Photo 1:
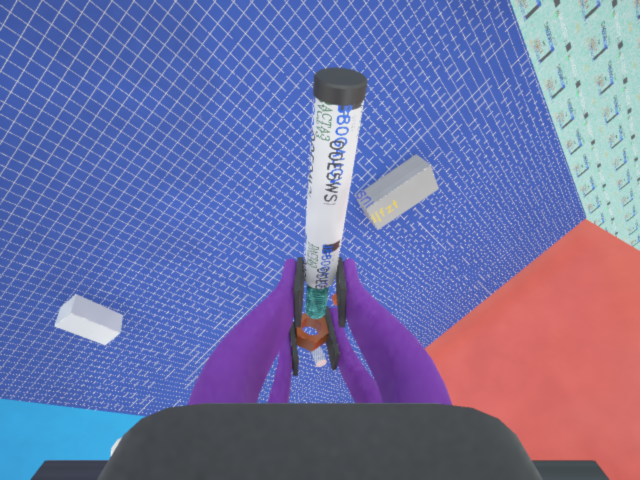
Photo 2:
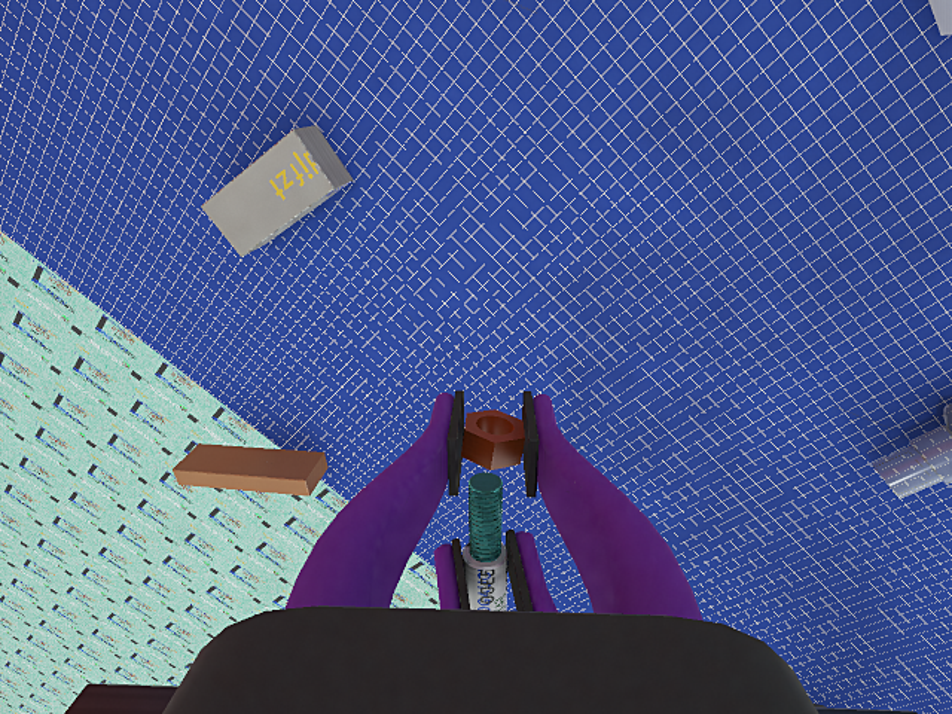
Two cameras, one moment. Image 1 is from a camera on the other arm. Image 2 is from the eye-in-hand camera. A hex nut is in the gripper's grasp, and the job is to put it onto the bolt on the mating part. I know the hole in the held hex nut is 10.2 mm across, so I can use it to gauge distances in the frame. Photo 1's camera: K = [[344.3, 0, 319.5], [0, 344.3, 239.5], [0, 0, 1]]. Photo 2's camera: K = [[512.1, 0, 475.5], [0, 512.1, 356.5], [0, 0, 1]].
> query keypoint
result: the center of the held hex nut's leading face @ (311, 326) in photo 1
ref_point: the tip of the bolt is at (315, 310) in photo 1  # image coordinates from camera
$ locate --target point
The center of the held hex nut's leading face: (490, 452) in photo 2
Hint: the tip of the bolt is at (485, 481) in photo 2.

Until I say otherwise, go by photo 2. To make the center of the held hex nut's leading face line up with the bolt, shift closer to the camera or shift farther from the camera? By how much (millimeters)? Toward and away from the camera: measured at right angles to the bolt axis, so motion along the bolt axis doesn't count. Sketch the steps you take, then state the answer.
Photo 2: leading end at (490, 452), bolt at (485, 481)
Photo 1: leading end at (311, 326), bolt at (315, 310)
Let g be the gap along the axis, d the offset away from photo 2's camera, and s the offset to the right in photo 2
s ≈ 1.4 mm
In photo 2 it looks 7.9 mm out along the axis: 0.82 g + 0.57 d = 7.9
In photo 1 it looks 7.6 mm out along the axis: 0.56 g - 0.8 d + 0.21 s = 7.6
Solving: g = 10.8 mm, d = -1.6 mm
Answer: Farther, 1.6 mm
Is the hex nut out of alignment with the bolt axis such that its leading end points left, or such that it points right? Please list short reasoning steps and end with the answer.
Leading end at (490, 452)
10 mm back along its center line: (495, 420)
If it were straight, that would be at (490, 419)
The difference has a component of 5.0 px right
At about 3.73 px/mm, that's 5.0 / 3.73 = 1.3 mm
Its rear end leans asin(1.3 / 10) = 7° that way, so its leading end points left
Answer: Left
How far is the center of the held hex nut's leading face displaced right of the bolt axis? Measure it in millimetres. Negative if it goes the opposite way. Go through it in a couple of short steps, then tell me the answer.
Leading end at (490, 452), bolt at (485, 481)
Gap along the axis ≈ 10.7 mm
Pushed straight on, it lands at (490, 484)
Its miss has a component of 4.8 px right
Scale that way ≈ 3.52 px/mm
Offset = 4.8 / 3.52 = 1.4 mm
Answer: 1.4
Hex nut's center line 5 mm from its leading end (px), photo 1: (310, 331)
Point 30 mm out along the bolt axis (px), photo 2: (486, 385)
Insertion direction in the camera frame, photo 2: [0.00, 0.93, 0.36]
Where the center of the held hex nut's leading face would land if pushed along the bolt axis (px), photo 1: (313, 313)
